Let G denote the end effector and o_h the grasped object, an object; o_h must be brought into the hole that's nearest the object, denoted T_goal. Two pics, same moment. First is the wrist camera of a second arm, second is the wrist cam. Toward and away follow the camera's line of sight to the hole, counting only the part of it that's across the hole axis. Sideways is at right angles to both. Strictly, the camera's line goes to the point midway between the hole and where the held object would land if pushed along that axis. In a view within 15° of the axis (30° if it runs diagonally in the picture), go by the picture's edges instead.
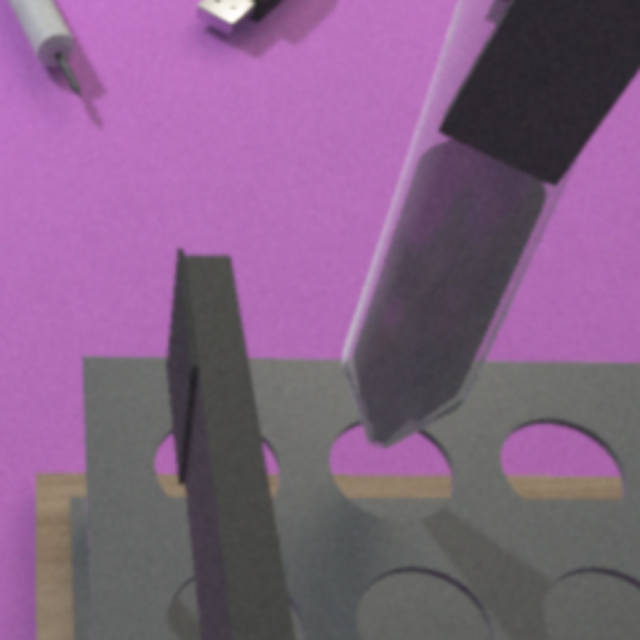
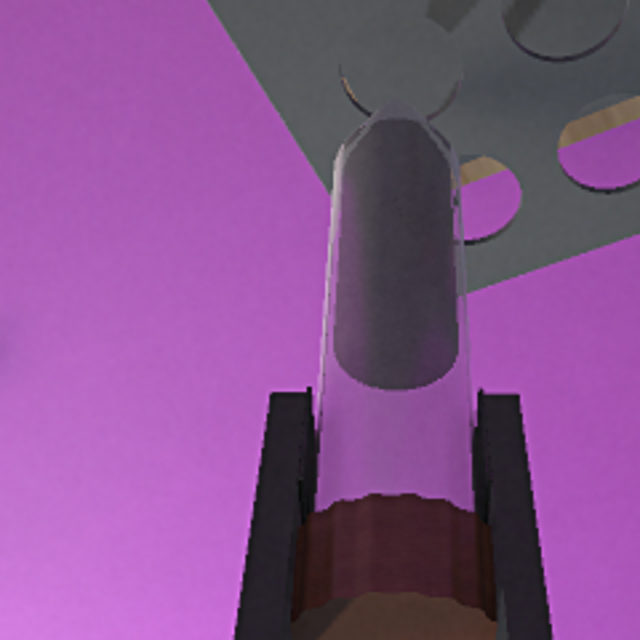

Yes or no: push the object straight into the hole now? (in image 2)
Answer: No. Shift the object 1 mm right and 4 mm closer to the camera. Then push it straight in.
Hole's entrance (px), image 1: (392, 467)
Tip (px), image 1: (380, 436)
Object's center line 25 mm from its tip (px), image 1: (419, 337)
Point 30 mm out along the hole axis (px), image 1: (440, 353)
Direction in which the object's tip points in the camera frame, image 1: [-0.06, 0.62, 0.78]
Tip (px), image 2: (397, 111)
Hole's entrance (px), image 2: (401, 72)
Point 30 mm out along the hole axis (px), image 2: (401, 179)
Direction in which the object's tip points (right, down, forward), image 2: [-0.02, -0.79, 0.61]
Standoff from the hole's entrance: 6 mm
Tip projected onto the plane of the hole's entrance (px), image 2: (397, 91)
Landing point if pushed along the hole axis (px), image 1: (372, 456)

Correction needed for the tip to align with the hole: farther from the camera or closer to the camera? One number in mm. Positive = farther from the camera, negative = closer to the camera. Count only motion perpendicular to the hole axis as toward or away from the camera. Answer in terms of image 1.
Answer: -1
